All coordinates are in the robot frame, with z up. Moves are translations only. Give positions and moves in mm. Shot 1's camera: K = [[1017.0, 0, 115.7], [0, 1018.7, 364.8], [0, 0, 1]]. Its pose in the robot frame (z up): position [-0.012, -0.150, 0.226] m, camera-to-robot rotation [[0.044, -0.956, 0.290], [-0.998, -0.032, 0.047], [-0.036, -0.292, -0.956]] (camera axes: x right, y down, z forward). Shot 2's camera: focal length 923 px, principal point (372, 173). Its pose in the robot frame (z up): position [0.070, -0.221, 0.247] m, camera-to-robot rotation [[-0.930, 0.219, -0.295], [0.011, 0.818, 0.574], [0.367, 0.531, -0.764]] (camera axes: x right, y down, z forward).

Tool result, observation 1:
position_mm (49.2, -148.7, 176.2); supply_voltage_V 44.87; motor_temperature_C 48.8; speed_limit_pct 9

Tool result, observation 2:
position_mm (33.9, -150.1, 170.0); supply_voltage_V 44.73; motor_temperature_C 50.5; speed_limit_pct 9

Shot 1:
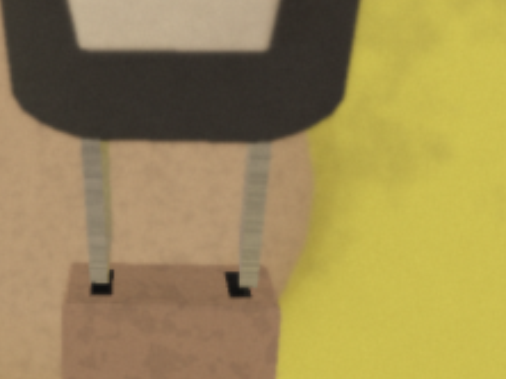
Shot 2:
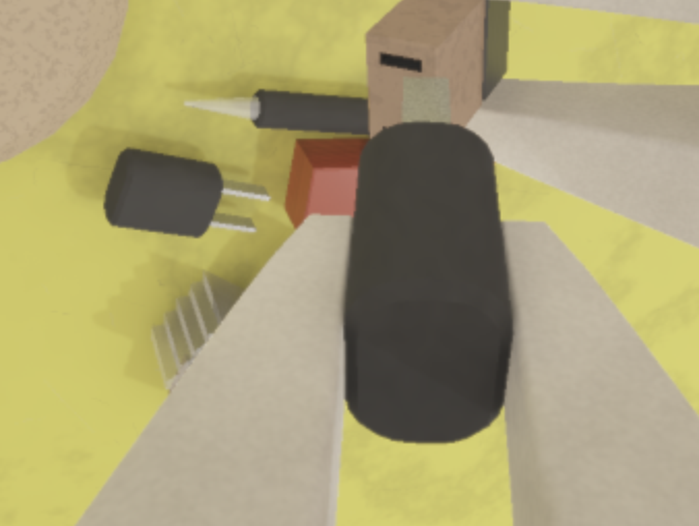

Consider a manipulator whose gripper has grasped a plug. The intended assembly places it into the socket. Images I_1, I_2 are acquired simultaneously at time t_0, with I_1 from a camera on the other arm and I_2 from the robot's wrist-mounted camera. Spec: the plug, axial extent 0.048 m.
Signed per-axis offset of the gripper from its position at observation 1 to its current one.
(-15.3, -1.4, -6.2)

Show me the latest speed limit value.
9%

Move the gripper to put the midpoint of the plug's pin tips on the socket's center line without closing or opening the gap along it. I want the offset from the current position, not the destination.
(3.6, 0.3, -4.0)
